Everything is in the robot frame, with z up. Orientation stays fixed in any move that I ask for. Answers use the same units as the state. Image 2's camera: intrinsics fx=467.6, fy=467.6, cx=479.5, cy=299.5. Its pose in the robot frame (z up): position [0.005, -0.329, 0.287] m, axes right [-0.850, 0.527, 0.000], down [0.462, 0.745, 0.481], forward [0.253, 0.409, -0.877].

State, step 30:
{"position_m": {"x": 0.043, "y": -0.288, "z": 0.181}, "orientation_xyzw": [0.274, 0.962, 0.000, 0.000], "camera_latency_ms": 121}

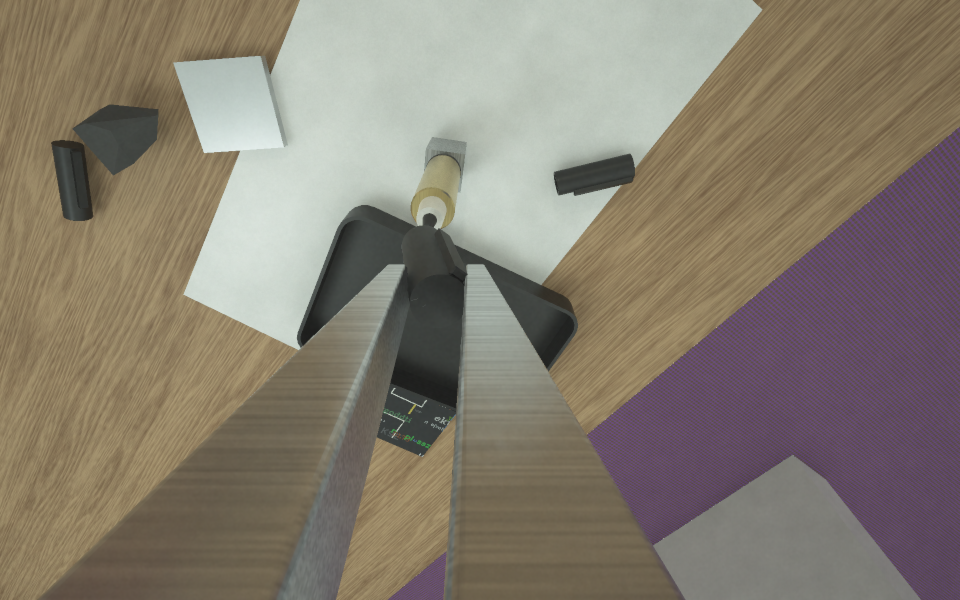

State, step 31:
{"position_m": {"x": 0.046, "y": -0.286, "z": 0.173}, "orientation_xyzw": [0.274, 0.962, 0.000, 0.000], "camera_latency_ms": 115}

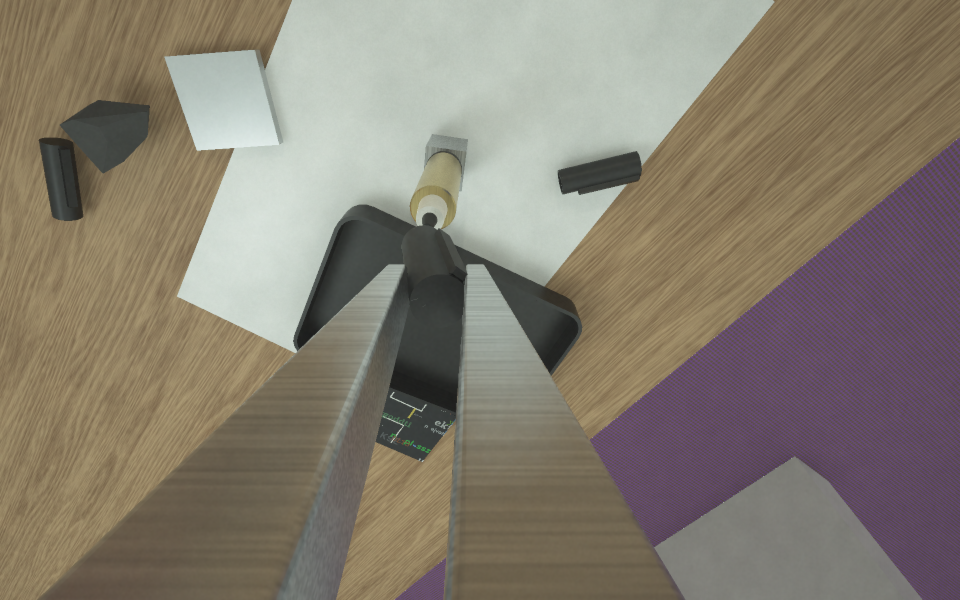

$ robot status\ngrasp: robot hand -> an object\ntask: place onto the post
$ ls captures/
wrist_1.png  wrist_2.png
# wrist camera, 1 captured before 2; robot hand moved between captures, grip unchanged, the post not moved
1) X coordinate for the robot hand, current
0.046

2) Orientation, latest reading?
[0.274, 0.962, 0.000, 0.000]

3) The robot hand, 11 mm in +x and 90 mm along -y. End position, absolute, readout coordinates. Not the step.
{"x": 0.057, "y": -0.376, "z": 0.173}
